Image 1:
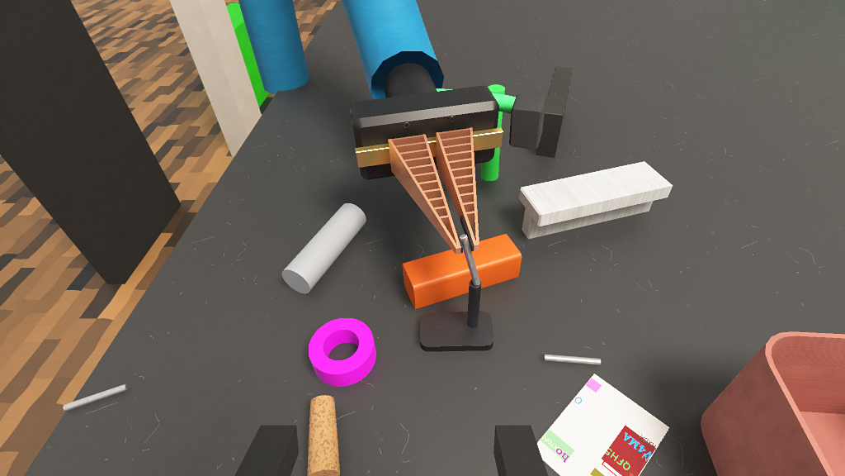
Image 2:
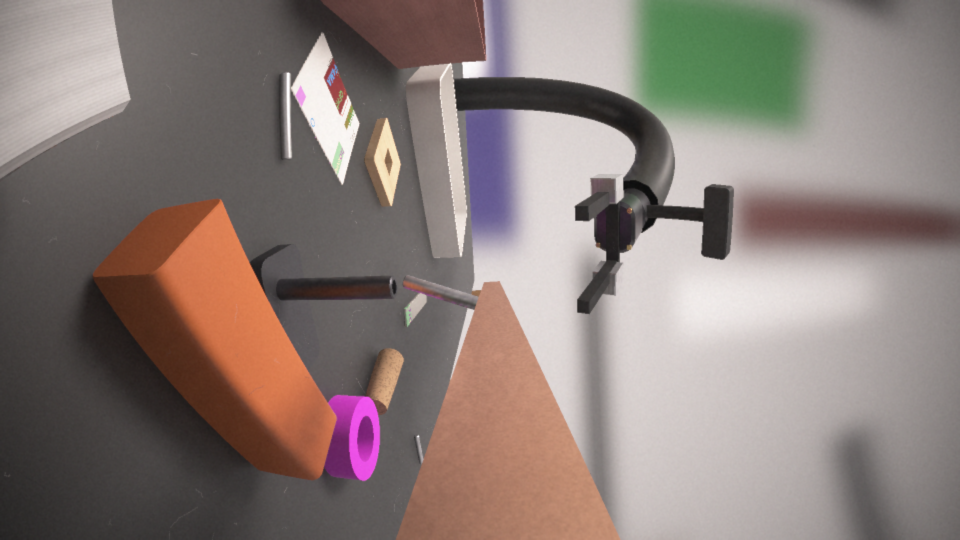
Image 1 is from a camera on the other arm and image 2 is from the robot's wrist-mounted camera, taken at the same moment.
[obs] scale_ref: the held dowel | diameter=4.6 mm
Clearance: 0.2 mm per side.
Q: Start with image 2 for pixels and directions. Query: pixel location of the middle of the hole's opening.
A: [394, 287]
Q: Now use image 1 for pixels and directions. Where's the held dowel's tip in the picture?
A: [477, 283]
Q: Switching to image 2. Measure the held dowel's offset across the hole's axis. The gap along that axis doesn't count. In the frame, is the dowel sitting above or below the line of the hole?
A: Above
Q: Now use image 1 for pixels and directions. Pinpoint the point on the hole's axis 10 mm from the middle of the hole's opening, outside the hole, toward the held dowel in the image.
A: [475, 272]
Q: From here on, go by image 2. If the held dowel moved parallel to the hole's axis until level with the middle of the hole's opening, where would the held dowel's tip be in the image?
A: [396, 281]
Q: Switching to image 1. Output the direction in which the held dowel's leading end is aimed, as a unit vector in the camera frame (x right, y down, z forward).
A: [0.29, 0.82, 0.49]
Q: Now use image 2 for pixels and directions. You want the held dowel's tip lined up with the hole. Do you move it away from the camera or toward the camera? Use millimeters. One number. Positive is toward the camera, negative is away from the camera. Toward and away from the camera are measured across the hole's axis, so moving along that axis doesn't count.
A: +3.0
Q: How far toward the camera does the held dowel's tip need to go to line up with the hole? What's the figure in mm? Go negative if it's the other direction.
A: +3.0
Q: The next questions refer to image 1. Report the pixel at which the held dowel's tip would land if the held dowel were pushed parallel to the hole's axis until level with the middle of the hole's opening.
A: [476, 286]
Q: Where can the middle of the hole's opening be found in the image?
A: [475, 282]
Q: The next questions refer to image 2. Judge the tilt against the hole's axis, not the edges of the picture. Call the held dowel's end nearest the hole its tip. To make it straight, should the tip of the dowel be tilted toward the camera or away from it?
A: The tip should be tilted 6.6° toward the camera.
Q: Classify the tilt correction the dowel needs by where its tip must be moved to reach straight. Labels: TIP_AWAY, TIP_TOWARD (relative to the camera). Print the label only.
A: TIP_TOWARD
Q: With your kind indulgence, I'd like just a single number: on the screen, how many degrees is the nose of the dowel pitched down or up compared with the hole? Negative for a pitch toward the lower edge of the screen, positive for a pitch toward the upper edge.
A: +17.9°
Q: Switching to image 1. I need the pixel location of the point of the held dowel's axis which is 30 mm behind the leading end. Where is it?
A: [466, 245]
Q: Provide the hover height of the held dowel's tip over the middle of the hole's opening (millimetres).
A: 2.9 mm
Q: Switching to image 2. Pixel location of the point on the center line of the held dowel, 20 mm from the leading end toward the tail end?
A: [458, 298]
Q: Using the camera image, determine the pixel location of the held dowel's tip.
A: [404, 281]
